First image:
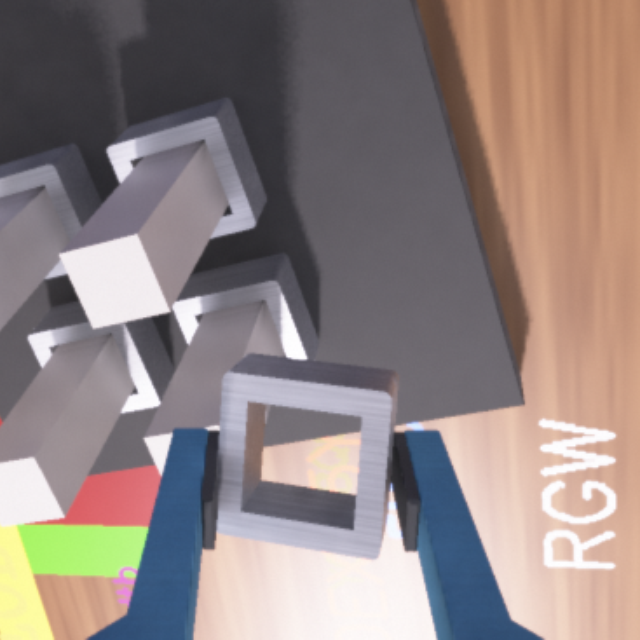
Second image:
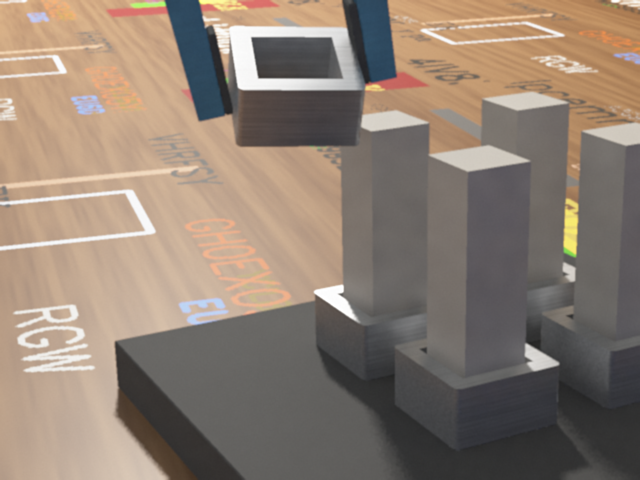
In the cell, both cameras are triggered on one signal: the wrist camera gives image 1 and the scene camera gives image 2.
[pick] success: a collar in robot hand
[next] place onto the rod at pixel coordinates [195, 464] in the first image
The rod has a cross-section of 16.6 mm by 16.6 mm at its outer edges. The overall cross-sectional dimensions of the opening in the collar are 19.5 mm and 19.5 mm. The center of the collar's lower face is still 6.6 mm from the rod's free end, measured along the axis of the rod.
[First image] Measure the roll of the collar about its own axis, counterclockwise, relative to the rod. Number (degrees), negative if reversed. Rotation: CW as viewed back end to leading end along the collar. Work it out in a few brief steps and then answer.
Across its leading end, its midline runs from (240, 426) to (393, 447)
Matched to the rod, that would run from (242, 450) to (391, 422)
So it's rolled about 19° clockwise
=> -19
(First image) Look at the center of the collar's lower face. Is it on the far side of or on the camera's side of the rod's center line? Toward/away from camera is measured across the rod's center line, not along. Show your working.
The first image: leading end at (315, 436), rod at (195, 464)
The second image: leading end at (291, 113), rod at (384, 120)
Let g be the gap along the axis, d the offset away from the first image's camera, and s the offset to the right in the first image
s ≈ 20.8 mm
In the first image it looks -12.5 mm out along the axis: 0.67 g + 0.74 d - 0.06 s = -12.5
In the second image it looks 1.8 mm out along the axis: 0.97 g + 0.23 d + 0.01 s = 1.8
Solving: g = 6.7 mm, d = -21.3 mm
=> camera's side
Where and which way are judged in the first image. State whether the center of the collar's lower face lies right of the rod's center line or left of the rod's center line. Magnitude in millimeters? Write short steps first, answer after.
Leading end at (315, 436), rod at (195, 464)
Gap along the axis ≈ 6.6 mm
Pushed straight on, it lands at (319, 415)
Its miss has a component of 105.5 px right
Scale that way ≈ 5.07 px/mm
Offset = 105.5 / 5.07 = 20.8 mm
=> 20.8 mm right
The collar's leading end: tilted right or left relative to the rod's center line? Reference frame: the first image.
right
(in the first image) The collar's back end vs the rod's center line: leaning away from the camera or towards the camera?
towards
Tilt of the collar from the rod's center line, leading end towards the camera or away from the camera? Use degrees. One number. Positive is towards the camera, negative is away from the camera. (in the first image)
-18
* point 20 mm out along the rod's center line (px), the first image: (168, 535)
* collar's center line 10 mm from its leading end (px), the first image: (305, 454)
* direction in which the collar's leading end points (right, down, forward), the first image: [0.25, -0.07, 0.97]
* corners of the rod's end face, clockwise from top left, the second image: (340, 118), (396, 110), (429, 122), (371, 131)
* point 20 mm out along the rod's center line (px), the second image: (383, 41)
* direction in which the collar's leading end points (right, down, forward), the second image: [-0.08, 0.79, 0.61]
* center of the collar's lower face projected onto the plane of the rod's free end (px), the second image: (292, 140)
